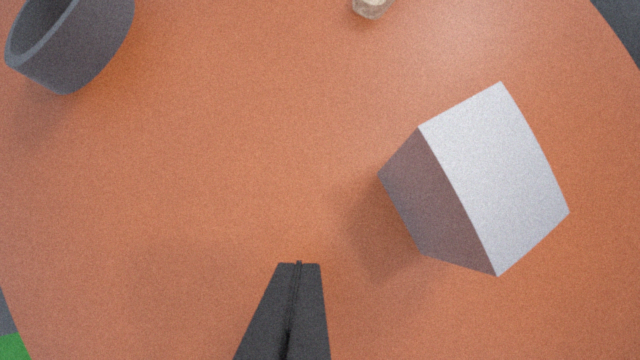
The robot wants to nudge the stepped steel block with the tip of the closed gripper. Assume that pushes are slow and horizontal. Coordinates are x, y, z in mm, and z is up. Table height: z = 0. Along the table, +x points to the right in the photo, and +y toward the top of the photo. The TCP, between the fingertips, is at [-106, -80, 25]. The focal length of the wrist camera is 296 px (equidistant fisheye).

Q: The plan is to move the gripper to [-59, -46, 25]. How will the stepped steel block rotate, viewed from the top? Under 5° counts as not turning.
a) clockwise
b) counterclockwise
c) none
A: a

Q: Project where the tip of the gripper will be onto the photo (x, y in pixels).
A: [428, 179]
